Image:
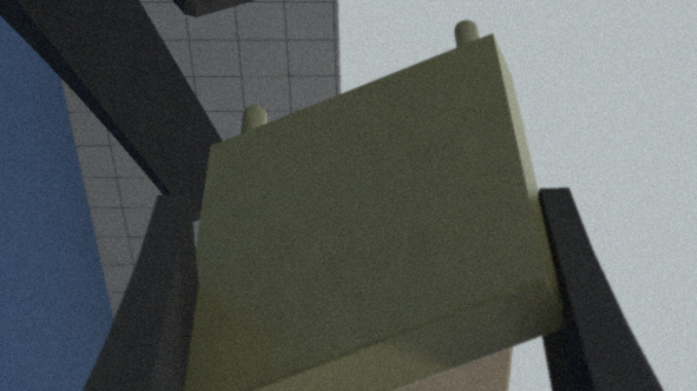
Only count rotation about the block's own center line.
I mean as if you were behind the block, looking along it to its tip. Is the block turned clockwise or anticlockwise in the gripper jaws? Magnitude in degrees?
24° anticlockwise
